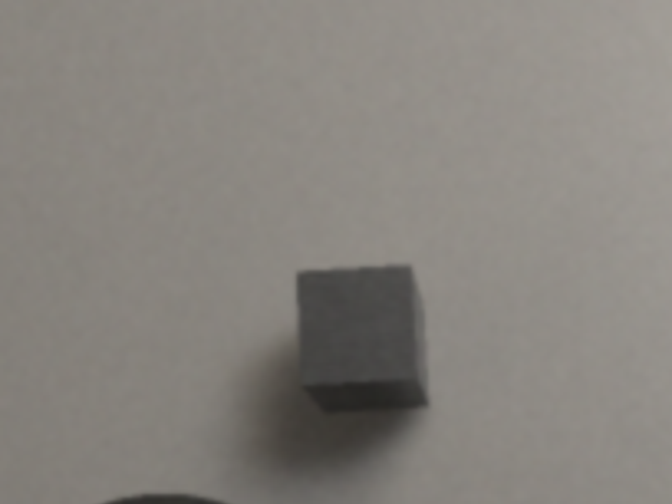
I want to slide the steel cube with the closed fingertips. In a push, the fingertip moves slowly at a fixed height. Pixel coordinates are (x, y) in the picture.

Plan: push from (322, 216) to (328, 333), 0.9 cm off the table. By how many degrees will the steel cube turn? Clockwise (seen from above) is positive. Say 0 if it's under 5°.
-26
